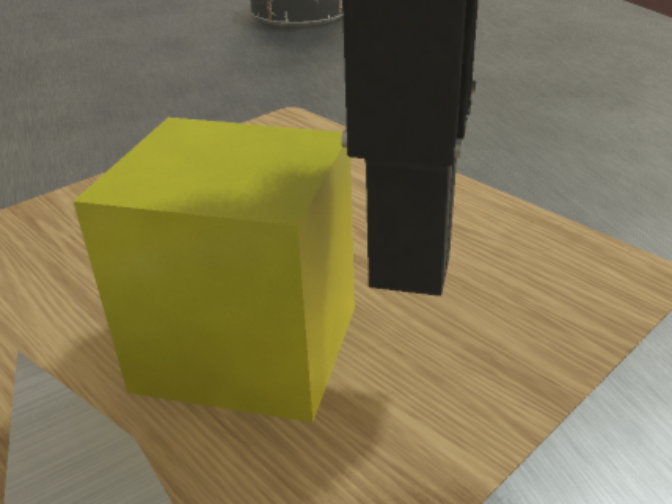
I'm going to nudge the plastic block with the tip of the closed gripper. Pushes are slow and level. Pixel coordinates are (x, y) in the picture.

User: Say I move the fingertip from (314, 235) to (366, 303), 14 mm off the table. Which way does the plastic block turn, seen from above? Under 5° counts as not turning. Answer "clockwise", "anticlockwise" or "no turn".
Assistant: clockwise
